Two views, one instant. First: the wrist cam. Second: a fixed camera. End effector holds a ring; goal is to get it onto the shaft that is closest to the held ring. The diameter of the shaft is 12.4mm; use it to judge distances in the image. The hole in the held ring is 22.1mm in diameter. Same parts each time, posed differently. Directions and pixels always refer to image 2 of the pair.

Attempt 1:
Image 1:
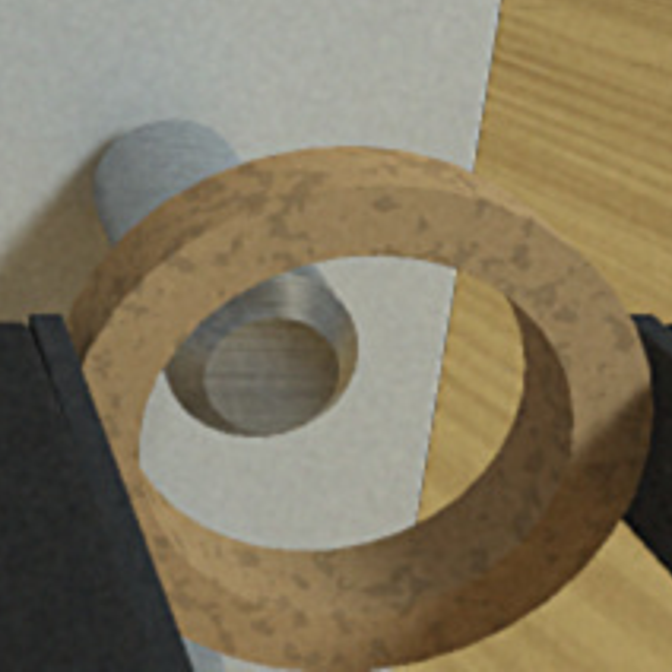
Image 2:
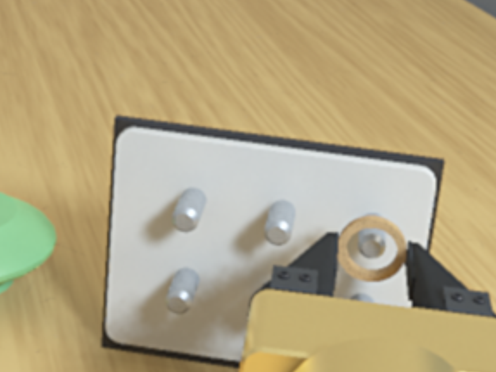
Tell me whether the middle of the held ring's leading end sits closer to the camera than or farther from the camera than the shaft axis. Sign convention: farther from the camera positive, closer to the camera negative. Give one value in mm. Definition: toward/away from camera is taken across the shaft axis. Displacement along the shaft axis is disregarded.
-4.6

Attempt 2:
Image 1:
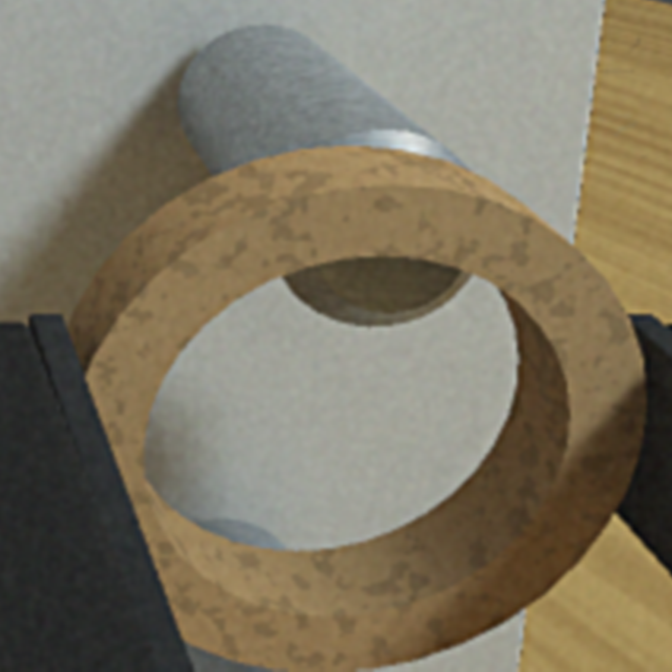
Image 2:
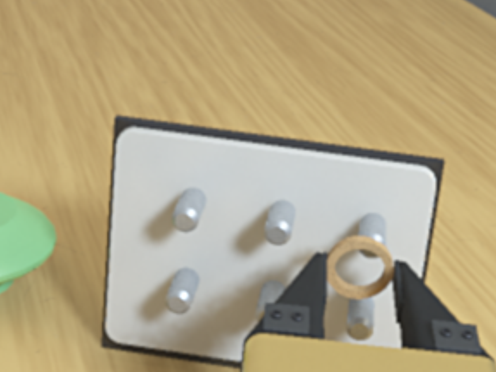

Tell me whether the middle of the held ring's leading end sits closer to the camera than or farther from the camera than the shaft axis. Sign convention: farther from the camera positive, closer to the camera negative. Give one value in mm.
6.9

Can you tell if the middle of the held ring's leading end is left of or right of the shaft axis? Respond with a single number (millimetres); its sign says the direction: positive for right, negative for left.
-5.0

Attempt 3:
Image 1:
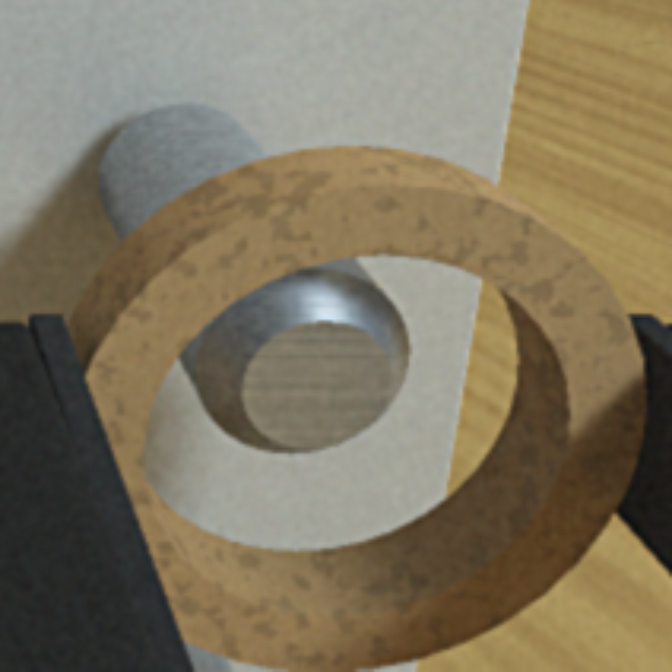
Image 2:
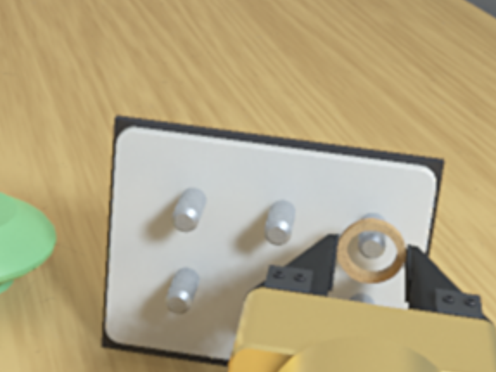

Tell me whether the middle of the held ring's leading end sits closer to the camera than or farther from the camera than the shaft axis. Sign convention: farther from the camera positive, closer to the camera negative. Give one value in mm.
0.0

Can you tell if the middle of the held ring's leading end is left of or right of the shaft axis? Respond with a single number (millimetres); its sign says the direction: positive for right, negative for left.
0.0

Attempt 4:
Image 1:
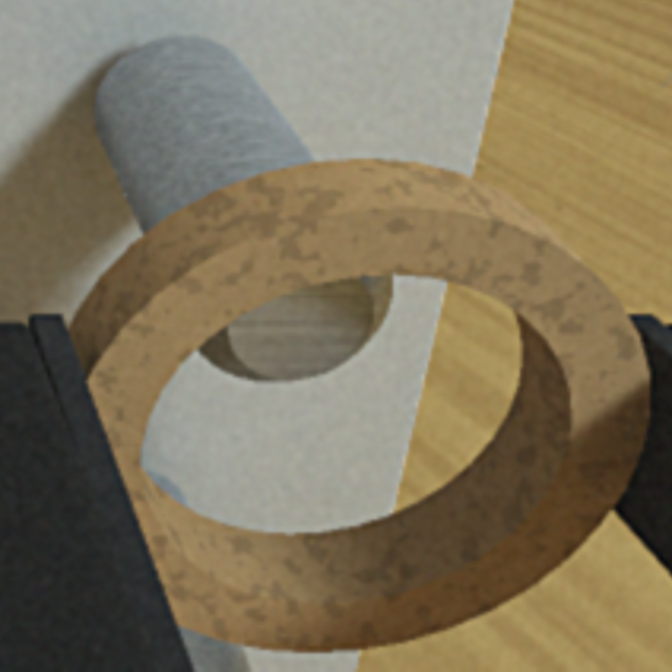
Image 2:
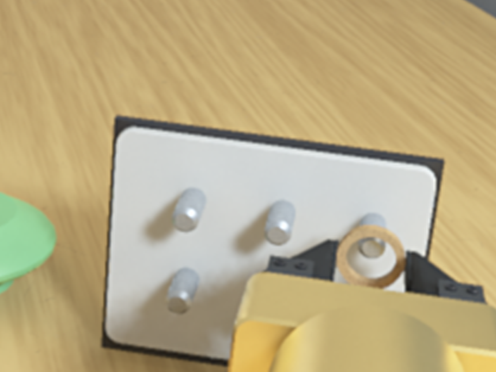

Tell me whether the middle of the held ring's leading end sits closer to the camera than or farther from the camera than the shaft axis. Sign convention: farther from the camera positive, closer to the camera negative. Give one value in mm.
1.8

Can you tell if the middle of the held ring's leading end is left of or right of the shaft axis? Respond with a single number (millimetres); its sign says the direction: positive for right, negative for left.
-0.1

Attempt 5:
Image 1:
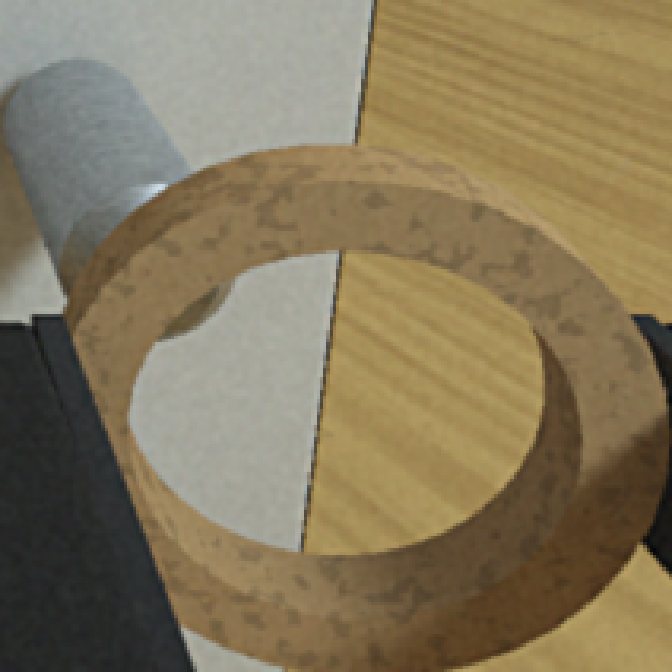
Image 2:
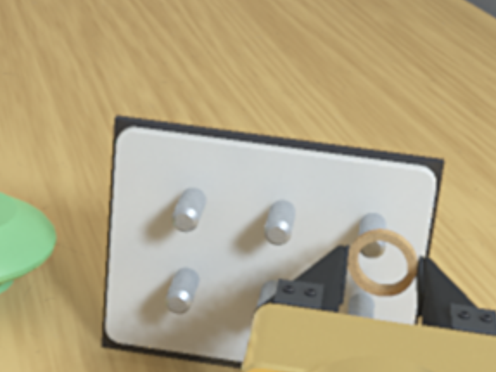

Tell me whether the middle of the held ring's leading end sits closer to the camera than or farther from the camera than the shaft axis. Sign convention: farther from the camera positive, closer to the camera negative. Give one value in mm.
-1.4

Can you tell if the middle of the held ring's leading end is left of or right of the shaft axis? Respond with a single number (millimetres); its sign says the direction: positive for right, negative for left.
5.4
